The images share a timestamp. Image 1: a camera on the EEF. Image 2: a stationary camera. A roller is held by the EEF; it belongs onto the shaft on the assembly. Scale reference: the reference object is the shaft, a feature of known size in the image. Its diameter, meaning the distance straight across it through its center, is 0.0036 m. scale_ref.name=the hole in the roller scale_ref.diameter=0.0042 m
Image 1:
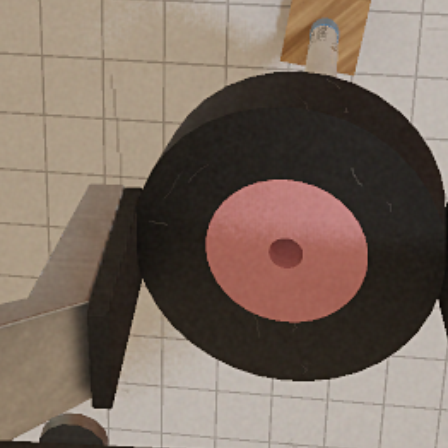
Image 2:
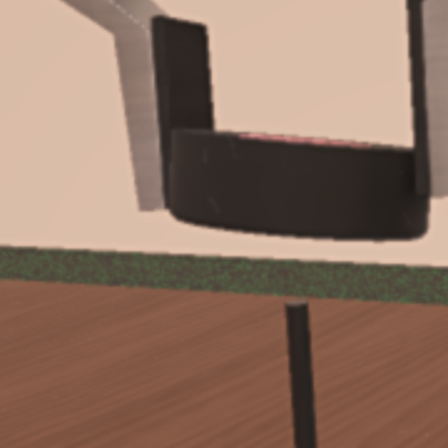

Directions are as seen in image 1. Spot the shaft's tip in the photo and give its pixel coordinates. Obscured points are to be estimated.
[310, 173]
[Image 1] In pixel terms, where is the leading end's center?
[299, 205]
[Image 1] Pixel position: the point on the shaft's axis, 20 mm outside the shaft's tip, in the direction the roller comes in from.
[305, 226]
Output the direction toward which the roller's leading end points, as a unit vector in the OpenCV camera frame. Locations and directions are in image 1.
[0.18, -0.44, 0.88]
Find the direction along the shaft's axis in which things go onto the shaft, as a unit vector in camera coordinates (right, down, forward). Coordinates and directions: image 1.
[0.10, -0.35, 0.93]
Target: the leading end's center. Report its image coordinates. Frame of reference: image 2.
[300, 227]
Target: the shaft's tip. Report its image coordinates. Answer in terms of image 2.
[296, 302]
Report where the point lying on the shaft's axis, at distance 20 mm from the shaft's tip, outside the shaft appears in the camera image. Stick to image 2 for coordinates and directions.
[287, 168]
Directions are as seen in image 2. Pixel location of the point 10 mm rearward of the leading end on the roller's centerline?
[303, 159]
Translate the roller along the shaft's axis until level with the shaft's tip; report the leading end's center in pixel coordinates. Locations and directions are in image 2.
[304, 301]
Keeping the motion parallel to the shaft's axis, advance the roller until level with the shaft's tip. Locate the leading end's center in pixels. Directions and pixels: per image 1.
[302, 176]
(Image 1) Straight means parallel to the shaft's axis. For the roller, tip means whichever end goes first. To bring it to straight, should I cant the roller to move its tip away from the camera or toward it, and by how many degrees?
Tip away from the camera, 6°
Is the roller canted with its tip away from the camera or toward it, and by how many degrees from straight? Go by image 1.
Tip toward the camera, 6°
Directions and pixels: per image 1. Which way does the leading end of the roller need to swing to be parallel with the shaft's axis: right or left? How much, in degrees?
left, 4 degrees
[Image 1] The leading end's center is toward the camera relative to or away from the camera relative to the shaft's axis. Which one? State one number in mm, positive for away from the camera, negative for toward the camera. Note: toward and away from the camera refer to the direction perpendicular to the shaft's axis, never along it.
1
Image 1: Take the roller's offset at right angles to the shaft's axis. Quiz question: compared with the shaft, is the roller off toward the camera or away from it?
Away from it
